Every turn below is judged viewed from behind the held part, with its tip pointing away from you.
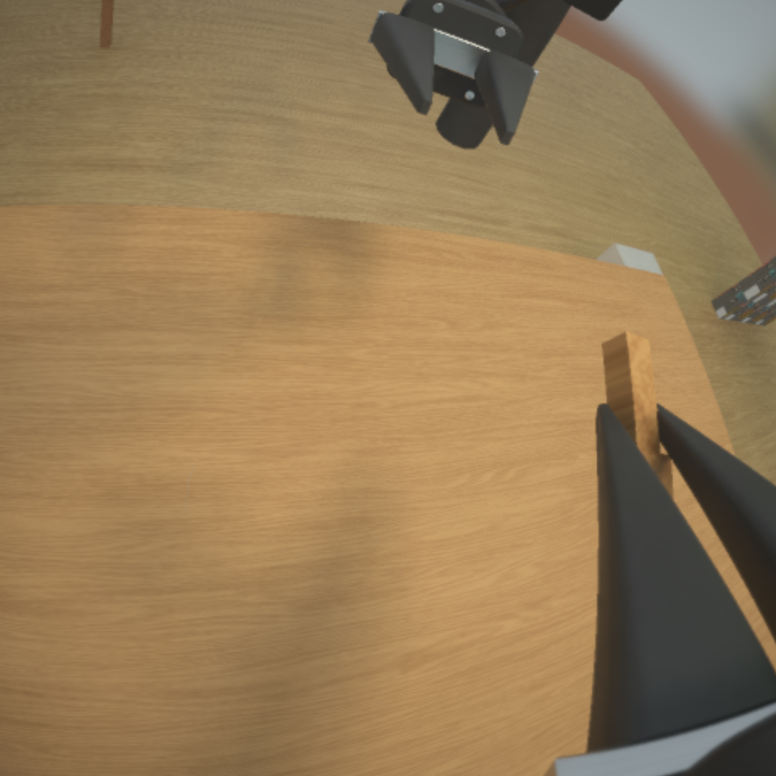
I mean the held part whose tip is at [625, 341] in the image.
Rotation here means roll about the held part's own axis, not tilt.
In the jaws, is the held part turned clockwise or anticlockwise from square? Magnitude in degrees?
Clockwise, 25°
